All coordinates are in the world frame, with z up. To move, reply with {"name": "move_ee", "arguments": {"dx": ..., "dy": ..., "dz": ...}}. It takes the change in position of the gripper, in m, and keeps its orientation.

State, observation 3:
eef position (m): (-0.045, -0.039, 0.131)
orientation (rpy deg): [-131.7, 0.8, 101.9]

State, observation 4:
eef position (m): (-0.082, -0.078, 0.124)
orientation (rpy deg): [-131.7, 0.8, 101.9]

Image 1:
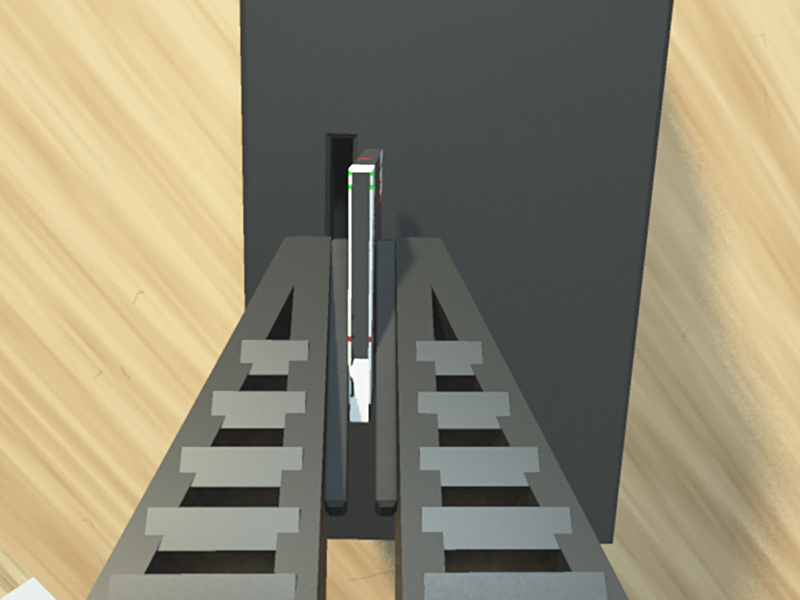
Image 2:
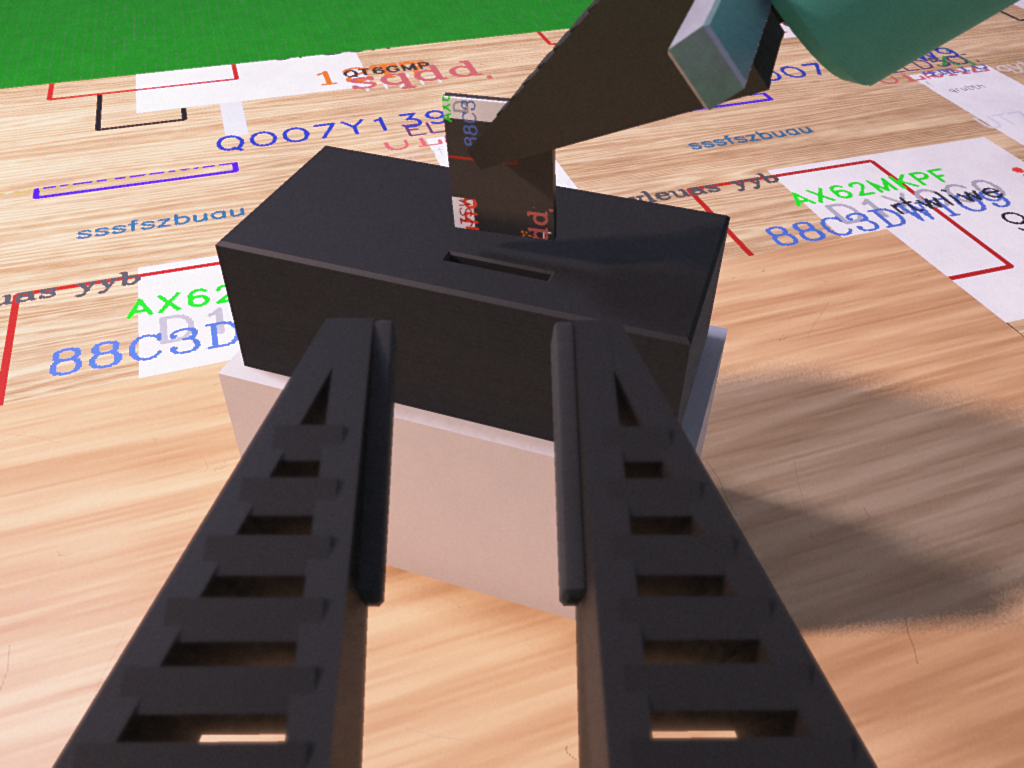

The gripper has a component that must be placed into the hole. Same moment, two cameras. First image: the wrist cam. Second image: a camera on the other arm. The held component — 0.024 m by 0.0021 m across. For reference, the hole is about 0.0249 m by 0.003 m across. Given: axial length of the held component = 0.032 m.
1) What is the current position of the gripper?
(-0.082, -0.078, 0.124)

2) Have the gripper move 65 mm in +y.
{"name": "move_ee", "arguments": {"dx": 0.000, "dy": 0.065, "dz": 0.000}}

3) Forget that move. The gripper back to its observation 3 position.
{"name": "move_ee", "arguments": {"dx": 0.037, "dy": 0.039, "dz": 0.007}}
